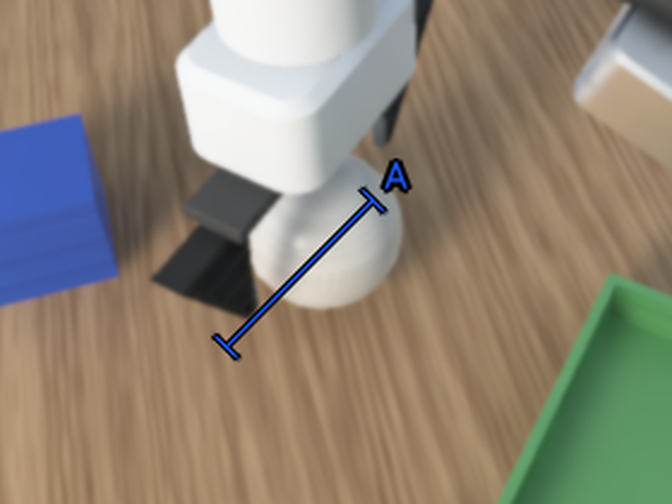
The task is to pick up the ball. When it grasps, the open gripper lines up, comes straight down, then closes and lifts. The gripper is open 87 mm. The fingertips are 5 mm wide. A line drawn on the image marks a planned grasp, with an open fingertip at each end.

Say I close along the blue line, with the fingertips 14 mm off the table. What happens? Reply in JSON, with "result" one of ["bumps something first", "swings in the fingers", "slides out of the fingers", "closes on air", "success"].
{"result": "success"}
